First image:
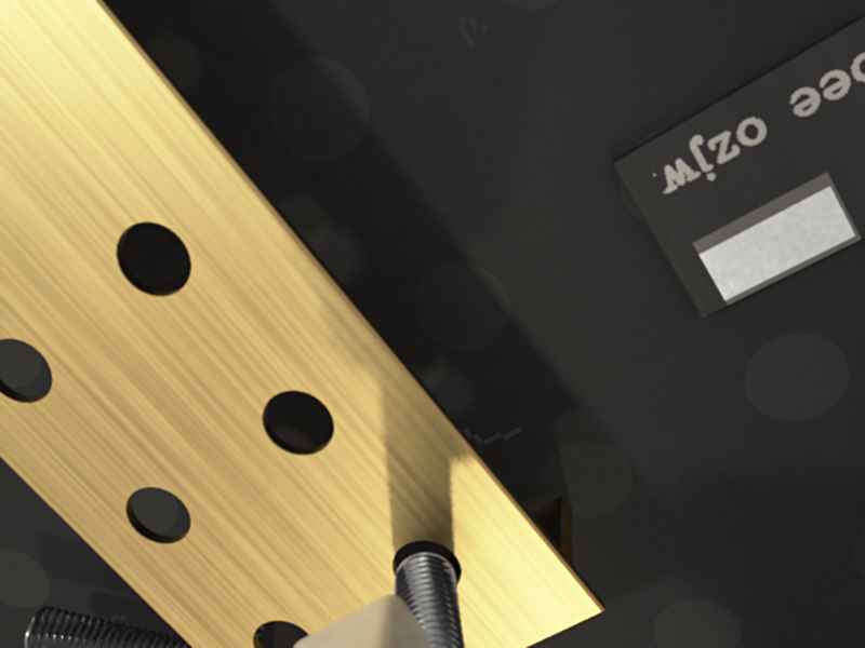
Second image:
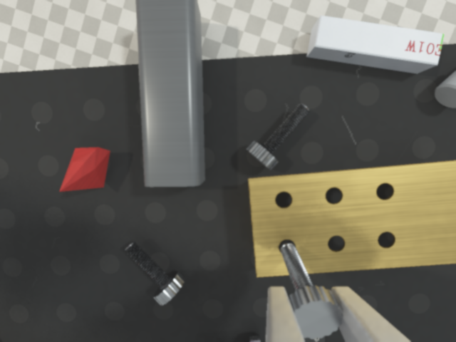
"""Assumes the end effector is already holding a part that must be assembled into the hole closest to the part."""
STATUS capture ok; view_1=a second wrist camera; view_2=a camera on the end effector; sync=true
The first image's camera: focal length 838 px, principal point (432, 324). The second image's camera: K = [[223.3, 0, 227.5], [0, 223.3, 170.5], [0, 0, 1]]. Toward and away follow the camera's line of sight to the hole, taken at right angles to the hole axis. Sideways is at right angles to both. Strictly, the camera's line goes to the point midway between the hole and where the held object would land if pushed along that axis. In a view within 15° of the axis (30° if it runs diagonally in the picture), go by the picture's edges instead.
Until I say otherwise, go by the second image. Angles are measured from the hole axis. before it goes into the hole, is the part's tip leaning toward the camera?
yes

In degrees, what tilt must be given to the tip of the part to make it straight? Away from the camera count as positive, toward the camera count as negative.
+14°

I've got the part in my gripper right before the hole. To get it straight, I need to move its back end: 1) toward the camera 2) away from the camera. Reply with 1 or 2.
1
